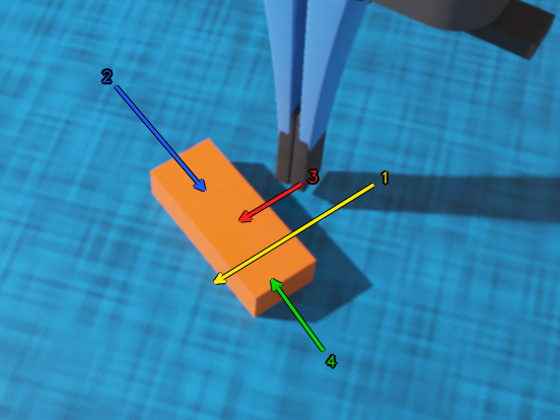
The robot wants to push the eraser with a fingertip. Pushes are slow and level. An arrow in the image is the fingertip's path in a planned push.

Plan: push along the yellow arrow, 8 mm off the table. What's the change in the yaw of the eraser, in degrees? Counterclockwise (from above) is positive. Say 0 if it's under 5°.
-53
